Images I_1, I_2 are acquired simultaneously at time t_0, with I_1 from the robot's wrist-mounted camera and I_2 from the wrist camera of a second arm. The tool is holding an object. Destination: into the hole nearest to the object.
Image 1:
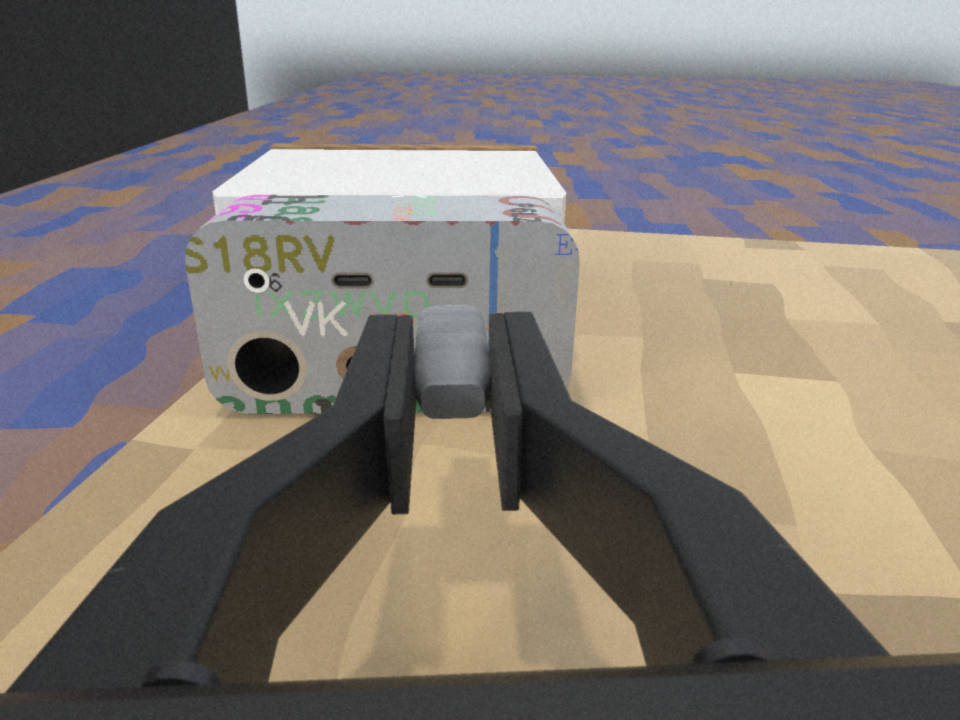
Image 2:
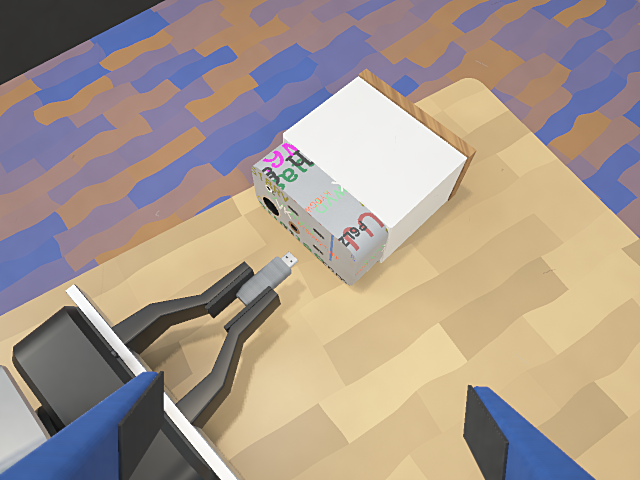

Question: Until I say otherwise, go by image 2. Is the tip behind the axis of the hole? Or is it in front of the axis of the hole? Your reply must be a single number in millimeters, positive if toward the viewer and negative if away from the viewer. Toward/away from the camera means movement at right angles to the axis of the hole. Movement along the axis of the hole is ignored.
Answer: +1
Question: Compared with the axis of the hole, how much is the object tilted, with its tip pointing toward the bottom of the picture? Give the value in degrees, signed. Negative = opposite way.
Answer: 0
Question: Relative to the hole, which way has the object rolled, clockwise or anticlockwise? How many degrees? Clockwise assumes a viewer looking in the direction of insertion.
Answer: anticlockwise, 1 degree
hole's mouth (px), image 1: (447, 280)
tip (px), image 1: (450, 310)
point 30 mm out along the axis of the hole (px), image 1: (448, 332)
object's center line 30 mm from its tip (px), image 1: (452, 378)
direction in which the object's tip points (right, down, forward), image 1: [-0.05, -0.42, 0.91]
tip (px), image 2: (293, 256)
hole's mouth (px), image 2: (318, 233)
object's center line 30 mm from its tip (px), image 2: (253, 291)
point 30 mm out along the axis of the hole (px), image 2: (280, 267)
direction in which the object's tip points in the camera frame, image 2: [0.71, -0.63, 0.33]
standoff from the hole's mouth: 20 mm
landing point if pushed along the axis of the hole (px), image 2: (319, 233)
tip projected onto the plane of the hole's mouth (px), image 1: (449, 277)
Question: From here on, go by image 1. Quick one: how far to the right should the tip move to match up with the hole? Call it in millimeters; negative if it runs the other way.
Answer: -1
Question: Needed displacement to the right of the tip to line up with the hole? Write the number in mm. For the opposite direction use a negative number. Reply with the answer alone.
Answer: -1
